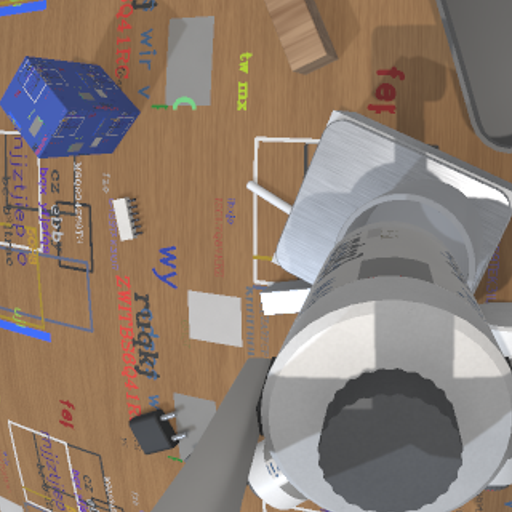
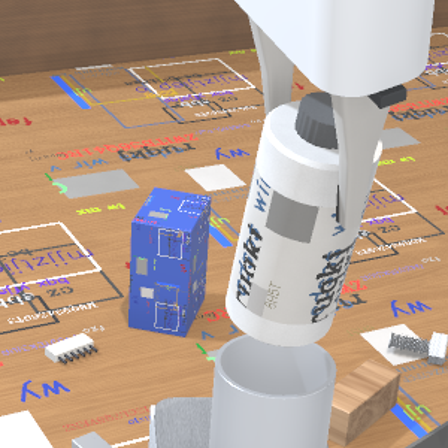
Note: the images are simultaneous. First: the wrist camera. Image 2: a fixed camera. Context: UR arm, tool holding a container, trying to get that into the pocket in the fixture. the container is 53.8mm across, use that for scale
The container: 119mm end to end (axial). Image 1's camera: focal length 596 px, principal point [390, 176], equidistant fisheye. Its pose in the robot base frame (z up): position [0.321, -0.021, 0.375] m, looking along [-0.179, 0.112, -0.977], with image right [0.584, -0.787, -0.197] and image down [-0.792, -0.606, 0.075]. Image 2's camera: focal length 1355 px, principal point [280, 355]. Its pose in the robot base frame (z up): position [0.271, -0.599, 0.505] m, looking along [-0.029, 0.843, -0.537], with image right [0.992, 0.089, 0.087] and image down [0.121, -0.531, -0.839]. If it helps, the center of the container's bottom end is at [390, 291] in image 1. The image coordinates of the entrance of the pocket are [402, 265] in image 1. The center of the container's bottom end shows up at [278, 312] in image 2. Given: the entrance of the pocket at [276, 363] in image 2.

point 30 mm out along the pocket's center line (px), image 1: [388, 283]
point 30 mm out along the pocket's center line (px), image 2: [281, 313]
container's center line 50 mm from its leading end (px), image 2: [298, 233]
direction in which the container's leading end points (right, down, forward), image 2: [-0.19, 0.72, 0.66]
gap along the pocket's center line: 31.7 mm
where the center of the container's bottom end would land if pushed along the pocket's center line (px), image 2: [273, 365]
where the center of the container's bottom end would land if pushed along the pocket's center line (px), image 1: [405, 271]

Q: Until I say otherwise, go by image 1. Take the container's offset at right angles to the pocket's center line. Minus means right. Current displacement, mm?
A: -1.2 mm

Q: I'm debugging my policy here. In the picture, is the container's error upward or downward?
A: Downward

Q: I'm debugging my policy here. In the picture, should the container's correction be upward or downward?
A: Upward

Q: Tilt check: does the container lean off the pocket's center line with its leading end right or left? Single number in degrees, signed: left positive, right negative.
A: +11.4

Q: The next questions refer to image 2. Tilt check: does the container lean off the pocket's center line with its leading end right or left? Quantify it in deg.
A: left, 6.6°

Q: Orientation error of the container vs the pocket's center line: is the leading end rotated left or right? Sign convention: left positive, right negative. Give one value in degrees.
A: +6.6

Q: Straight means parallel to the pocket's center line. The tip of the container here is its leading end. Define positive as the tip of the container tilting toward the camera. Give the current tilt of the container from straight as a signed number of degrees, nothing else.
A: -9.3

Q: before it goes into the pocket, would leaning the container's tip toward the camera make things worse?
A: no
